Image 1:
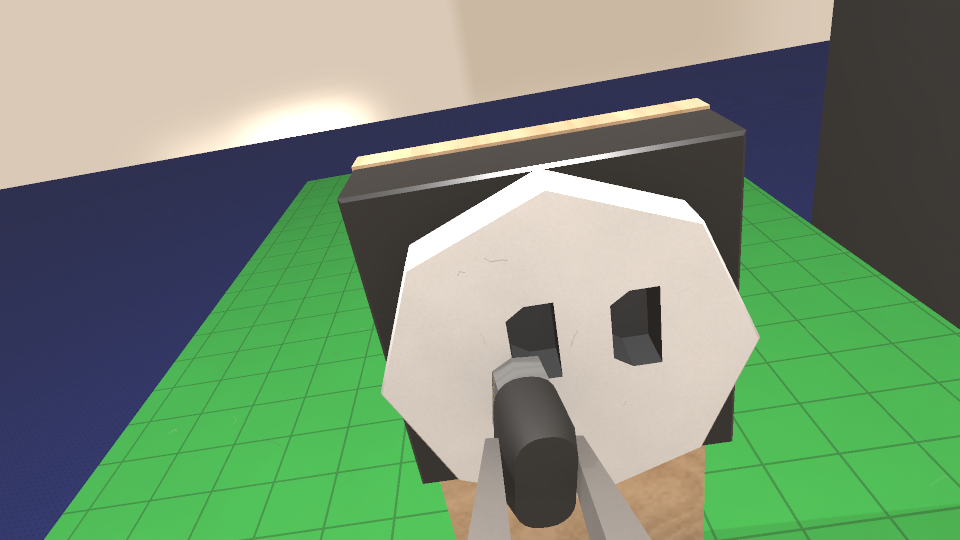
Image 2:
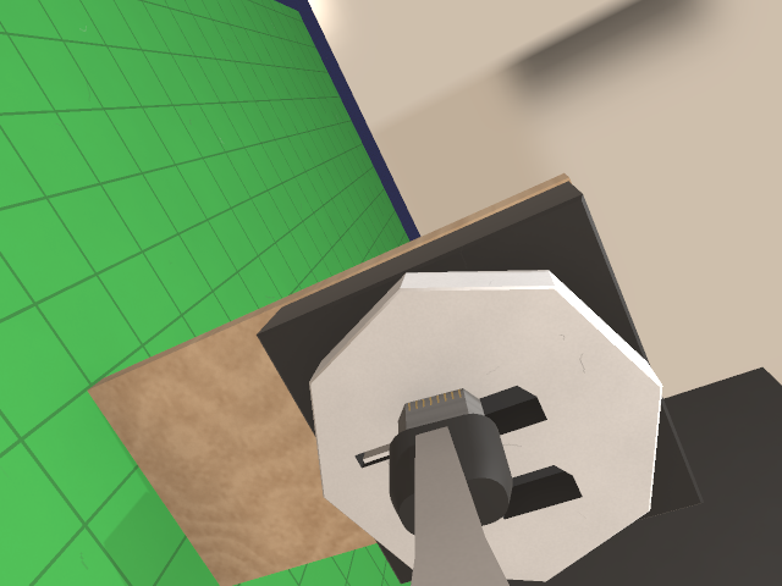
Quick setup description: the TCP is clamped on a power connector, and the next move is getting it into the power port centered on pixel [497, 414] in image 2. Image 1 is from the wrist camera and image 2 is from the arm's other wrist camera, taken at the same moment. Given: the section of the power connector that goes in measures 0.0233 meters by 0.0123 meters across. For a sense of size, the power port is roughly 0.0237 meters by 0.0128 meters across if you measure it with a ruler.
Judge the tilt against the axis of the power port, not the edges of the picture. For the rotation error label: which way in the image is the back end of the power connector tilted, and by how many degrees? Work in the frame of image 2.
Right, 8°
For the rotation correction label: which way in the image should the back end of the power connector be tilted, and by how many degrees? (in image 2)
Left, 8°
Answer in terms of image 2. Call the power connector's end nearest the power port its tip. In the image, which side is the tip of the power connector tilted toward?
Left
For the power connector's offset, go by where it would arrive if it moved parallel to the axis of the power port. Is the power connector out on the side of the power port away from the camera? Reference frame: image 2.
No
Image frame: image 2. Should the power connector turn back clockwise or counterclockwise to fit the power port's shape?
counterclockwise
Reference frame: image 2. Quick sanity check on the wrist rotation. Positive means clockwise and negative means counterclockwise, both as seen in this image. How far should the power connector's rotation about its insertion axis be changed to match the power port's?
-9°
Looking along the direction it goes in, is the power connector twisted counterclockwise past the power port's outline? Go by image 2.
No.
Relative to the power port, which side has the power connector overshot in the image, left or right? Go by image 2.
Left
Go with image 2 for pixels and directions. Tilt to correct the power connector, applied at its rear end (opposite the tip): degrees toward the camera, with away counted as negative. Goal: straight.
5°
